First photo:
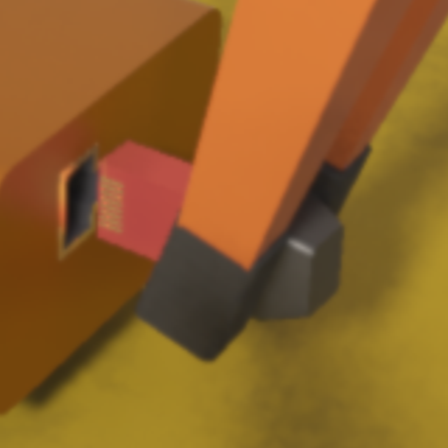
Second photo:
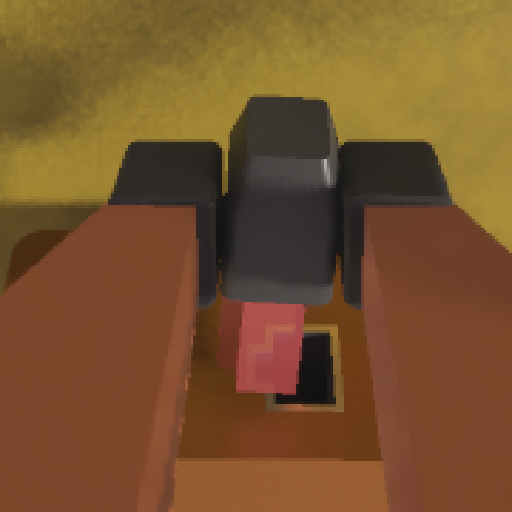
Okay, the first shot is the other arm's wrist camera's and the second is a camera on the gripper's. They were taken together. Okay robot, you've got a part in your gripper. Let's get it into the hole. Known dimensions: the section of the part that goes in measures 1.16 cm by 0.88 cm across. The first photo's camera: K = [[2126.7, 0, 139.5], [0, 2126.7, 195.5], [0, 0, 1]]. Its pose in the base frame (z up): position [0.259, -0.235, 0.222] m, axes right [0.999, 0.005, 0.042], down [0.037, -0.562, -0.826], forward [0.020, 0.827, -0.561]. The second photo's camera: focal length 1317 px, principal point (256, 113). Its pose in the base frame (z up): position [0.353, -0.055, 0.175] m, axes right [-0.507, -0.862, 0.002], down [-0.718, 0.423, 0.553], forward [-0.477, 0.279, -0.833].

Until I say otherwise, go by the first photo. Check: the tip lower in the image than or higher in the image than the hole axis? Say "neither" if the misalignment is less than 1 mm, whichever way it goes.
Higher
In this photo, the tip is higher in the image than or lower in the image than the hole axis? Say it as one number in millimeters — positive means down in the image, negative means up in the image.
-3.3
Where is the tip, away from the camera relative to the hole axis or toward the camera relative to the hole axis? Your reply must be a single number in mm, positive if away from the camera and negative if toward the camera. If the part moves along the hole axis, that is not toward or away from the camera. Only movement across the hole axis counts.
3.0
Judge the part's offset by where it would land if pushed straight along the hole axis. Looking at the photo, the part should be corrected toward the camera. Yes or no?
Yes
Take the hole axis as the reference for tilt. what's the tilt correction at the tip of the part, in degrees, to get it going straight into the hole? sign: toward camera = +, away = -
+4°
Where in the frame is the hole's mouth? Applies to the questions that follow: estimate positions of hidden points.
(78, 202)
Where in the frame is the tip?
(111, 188)
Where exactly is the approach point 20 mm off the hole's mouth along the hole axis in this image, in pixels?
(210, 253)
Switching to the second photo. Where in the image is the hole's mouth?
(303, 367)
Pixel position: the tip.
(266, 355)
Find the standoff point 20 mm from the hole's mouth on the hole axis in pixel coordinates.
(309, 232)
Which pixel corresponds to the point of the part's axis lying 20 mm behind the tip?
(279, 222)
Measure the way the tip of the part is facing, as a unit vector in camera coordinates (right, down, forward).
[-0.07, 0.81, 0.58]
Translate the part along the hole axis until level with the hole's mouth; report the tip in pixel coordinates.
(265, 371)
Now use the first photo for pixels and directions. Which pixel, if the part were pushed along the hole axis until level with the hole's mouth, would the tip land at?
(96, 182)
